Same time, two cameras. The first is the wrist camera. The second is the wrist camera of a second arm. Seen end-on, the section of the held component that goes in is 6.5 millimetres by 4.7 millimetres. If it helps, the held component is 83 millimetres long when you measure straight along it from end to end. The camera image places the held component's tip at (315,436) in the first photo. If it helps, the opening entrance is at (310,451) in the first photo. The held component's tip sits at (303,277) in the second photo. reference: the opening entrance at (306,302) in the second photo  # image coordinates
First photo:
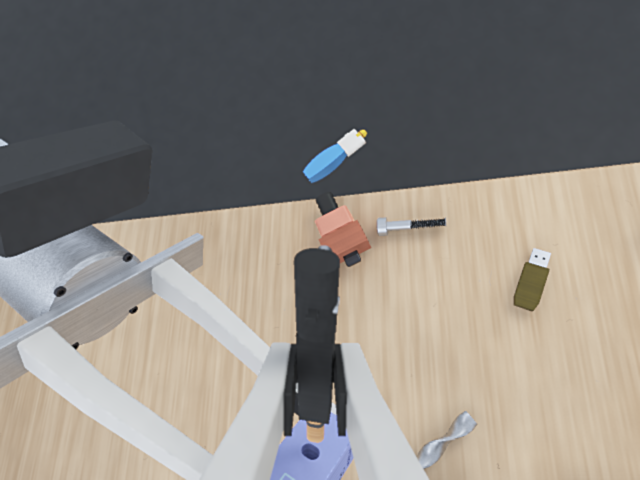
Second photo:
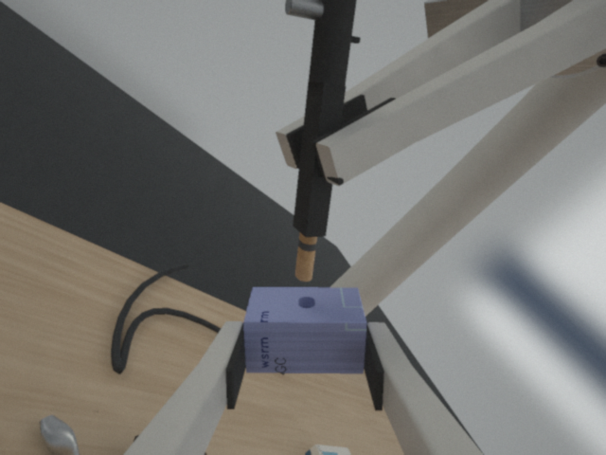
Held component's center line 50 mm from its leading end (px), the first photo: (316,348)
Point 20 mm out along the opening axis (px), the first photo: (312,417)
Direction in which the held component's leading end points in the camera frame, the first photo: [-0.01, 0.80, 0.61]
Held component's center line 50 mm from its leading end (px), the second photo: (322,116)
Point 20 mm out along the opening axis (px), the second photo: (307,245)
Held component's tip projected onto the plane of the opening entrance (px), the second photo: (303,300)
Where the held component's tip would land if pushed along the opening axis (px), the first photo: (314,450)
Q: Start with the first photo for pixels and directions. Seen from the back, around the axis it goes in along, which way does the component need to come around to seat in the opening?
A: Clockwise
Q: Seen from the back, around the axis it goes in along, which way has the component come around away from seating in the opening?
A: Counterclockwise
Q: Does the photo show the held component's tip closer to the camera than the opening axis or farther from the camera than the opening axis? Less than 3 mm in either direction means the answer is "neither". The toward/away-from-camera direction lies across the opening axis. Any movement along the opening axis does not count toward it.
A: neither
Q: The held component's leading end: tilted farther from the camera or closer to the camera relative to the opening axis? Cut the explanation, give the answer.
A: Farther
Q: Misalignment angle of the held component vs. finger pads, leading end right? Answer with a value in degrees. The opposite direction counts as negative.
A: 0.0
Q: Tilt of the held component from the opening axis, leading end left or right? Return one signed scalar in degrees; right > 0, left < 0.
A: +1.8
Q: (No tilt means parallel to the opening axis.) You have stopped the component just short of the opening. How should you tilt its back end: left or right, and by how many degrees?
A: Right, 1.8°
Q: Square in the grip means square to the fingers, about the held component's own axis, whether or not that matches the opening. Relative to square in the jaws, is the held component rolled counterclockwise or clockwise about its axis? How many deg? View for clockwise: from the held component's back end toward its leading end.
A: Clockwise, 9.7 degrees
